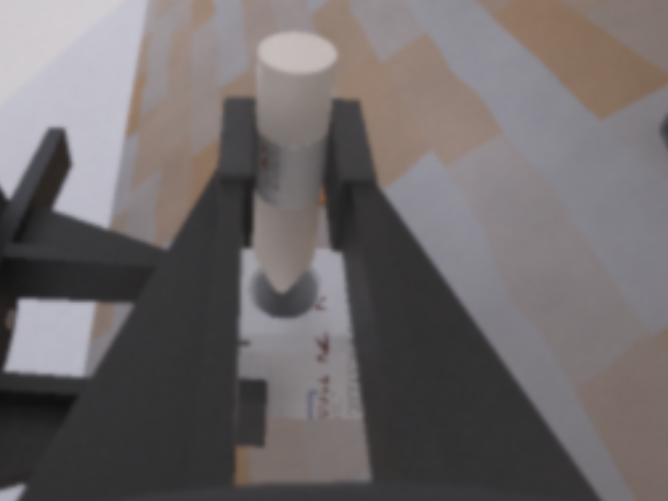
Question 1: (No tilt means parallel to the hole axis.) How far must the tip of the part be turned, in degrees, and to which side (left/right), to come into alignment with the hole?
5 degrees, right
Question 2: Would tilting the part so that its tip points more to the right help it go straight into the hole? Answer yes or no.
yes
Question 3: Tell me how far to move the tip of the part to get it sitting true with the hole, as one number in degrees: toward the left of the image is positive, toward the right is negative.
-5°
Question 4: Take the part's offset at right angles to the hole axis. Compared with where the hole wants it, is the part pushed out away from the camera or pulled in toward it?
Pulled in
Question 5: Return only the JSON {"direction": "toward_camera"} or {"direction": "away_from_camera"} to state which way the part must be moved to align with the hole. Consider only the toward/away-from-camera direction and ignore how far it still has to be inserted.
{"direction": "away_from_camera"}
